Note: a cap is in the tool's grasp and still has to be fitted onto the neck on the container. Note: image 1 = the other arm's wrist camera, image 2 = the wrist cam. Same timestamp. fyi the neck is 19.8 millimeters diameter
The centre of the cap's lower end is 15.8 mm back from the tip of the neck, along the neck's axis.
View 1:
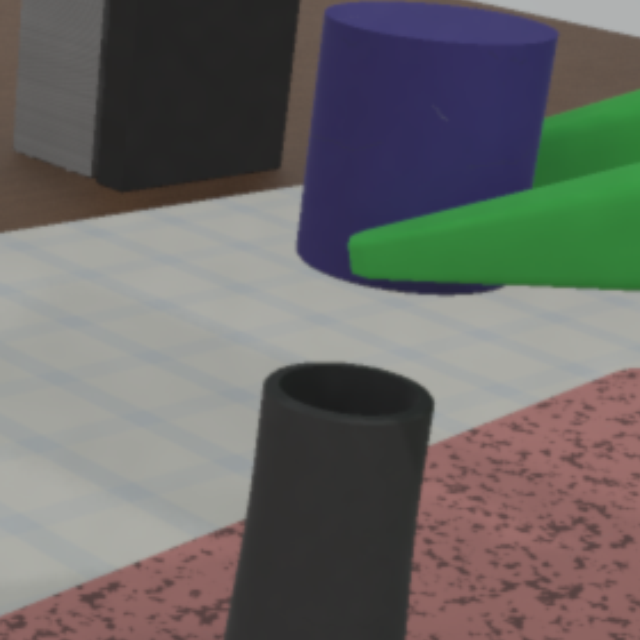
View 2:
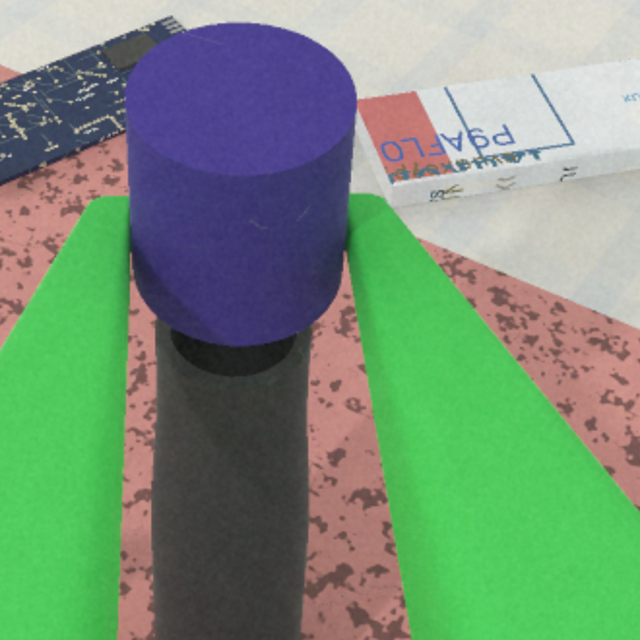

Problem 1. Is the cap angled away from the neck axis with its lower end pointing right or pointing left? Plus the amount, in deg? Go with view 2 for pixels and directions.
0.0°

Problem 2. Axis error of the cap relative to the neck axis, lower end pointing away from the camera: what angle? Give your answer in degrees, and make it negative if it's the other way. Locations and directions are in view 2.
0.0

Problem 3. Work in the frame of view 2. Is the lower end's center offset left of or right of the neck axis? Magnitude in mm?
0.4 mm right

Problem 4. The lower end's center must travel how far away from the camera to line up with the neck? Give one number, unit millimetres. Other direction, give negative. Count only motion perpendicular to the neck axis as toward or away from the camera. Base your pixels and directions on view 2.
+4.2
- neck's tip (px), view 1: (349,389)
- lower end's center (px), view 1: (405,262)
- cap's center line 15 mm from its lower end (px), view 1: (424,128)
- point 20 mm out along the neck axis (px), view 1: (372,221)
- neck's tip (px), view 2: (233,324)
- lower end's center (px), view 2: (237,264)
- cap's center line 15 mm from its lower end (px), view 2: (239,172)
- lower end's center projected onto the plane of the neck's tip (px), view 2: (235,351)
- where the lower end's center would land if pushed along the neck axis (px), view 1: (386,394)
